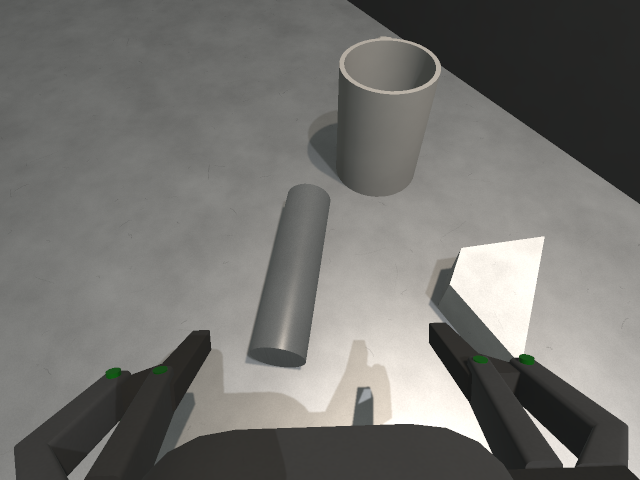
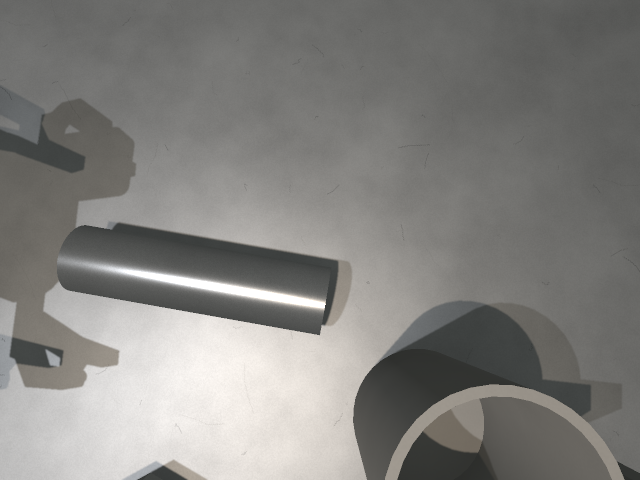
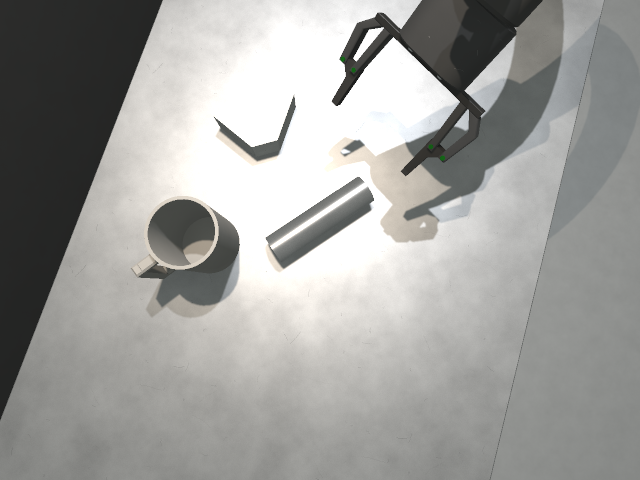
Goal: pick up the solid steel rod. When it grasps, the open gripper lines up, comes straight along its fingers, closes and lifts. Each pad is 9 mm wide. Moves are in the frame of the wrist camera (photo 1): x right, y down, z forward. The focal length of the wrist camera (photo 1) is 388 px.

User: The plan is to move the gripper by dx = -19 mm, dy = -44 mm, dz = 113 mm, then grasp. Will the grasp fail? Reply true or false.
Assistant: true

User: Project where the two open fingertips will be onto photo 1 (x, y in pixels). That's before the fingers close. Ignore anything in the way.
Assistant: (228, 237) and (358, 233)
